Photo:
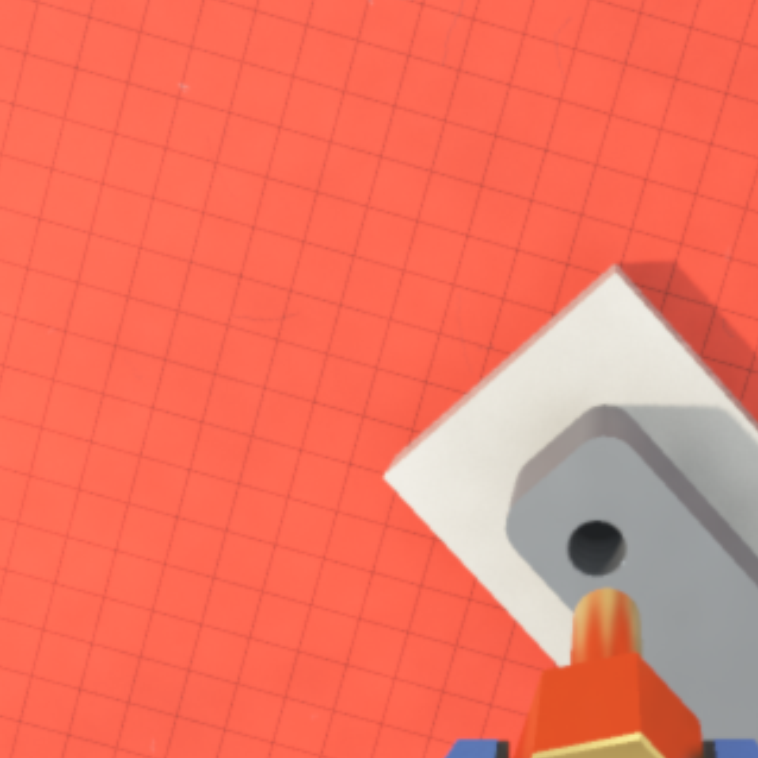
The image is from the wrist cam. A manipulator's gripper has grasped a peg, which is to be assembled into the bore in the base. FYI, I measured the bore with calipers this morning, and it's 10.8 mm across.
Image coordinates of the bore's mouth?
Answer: [597, 549]
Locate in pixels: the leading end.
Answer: [606, 621]
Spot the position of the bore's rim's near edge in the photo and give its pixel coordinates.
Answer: [597, 521]
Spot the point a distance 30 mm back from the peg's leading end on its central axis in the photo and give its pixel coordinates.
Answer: [606, 717]
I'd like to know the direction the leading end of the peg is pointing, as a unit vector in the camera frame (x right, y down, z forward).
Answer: [0.00, -0.10, 0.99]
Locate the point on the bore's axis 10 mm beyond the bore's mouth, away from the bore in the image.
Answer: [596, 569]
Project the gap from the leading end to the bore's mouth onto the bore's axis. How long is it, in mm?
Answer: 41.1 mm
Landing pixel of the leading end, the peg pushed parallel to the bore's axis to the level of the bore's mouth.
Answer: [607, 529]
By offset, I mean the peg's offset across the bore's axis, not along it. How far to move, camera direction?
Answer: 3.8 mm away from the camera.
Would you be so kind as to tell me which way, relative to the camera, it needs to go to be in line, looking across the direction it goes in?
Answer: Away from the camera
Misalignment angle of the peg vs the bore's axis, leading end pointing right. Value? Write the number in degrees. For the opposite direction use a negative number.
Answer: 0.0
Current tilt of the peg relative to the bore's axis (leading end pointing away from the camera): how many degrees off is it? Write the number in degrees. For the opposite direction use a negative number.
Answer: 0.0
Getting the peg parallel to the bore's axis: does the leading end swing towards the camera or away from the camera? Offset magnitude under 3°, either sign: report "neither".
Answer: neither
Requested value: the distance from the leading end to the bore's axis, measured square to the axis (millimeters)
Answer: 4.3 mm
